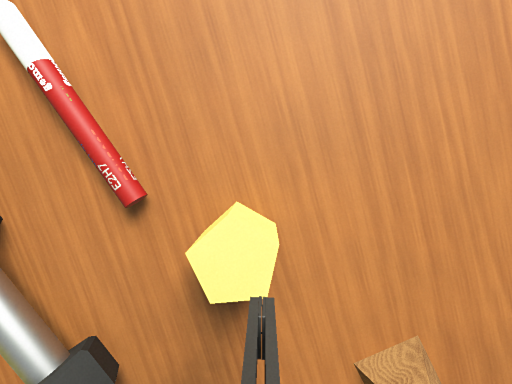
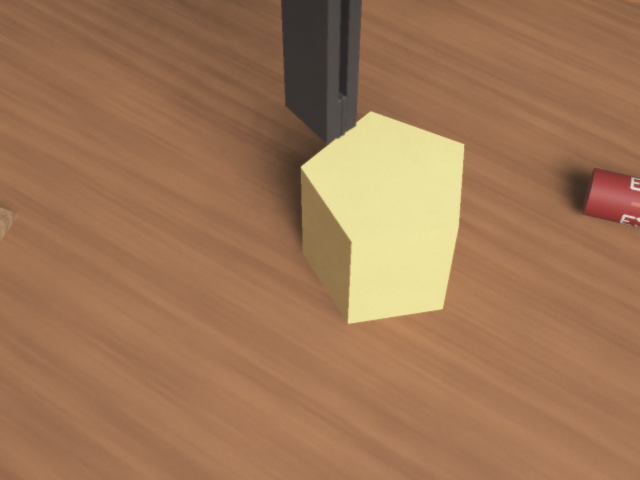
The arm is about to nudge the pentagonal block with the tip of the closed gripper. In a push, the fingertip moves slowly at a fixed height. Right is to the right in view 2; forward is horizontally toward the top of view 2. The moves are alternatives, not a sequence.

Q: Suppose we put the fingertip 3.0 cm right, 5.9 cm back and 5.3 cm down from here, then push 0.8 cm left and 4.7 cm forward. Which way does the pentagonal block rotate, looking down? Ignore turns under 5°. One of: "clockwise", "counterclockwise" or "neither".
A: neither

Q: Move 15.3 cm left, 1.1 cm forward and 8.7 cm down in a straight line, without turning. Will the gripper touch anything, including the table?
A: Yes

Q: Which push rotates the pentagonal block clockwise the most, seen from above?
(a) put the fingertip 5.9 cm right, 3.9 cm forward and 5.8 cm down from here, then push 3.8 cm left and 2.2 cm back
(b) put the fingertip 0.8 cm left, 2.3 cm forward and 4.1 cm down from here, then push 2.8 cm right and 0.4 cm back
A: (b)

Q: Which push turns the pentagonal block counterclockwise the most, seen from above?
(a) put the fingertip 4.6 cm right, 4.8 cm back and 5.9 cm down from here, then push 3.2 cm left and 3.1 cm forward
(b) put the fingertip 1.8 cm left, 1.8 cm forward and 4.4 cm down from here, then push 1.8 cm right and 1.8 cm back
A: (b)
